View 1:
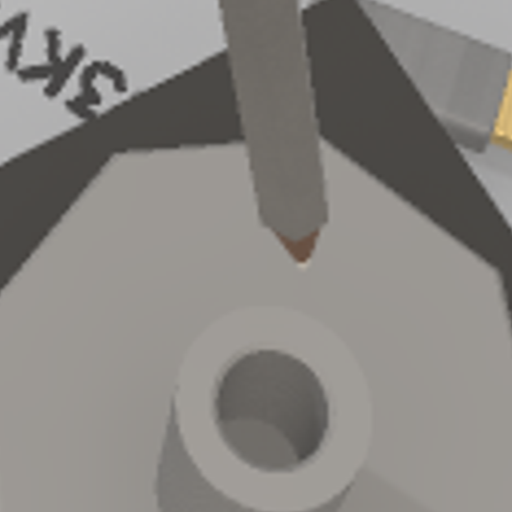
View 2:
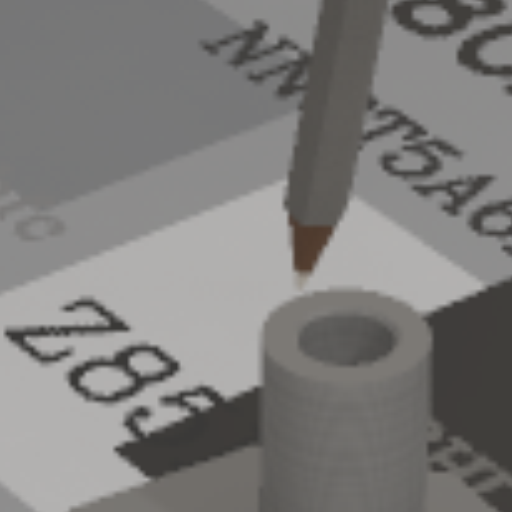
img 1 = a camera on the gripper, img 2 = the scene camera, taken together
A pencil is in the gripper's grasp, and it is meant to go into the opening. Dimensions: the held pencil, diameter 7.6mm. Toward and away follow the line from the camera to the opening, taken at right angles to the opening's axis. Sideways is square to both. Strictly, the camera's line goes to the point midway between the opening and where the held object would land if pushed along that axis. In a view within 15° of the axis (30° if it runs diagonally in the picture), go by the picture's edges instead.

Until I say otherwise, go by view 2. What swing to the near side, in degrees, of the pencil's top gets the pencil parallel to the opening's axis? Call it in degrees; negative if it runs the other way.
-10

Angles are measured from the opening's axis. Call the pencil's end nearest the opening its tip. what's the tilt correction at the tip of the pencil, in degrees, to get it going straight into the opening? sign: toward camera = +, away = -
+10°

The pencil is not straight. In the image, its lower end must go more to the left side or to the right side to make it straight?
right

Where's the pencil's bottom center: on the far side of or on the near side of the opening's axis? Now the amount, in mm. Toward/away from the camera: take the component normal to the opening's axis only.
Near side, 8.9 mm

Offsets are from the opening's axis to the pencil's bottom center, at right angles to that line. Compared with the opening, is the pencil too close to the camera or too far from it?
Too close
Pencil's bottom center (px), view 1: (303, 266)
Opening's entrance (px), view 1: (273, 406)
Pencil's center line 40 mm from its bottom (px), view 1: (268, 55)
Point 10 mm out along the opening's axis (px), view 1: (284, 377)
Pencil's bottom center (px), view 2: (299, 287)
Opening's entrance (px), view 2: (346, 335)
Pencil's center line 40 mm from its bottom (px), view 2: (351, 21)
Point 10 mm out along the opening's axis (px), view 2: (347, 264)
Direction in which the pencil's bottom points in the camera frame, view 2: [-0.12, 0.67, 0.73]
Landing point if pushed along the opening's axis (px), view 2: (298, 376)
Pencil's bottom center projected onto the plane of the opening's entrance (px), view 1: (290, 305)

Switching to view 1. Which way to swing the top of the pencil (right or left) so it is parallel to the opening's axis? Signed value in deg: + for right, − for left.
13

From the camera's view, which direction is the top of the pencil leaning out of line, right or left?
Left
